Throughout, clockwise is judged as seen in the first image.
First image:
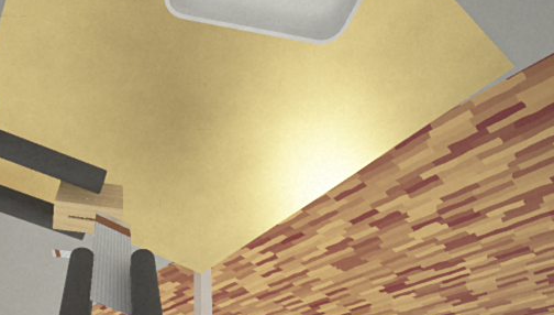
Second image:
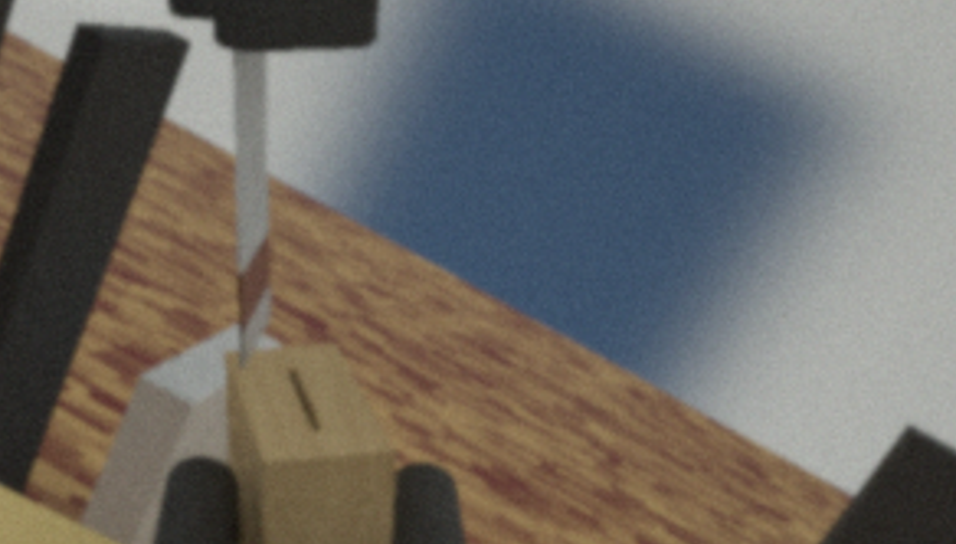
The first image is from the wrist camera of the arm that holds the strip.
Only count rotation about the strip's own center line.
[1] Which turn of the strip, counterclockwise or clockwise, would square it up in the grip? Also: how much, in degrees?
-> counterclockwise, 26°
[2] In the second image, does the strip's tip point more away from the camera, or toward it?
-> away
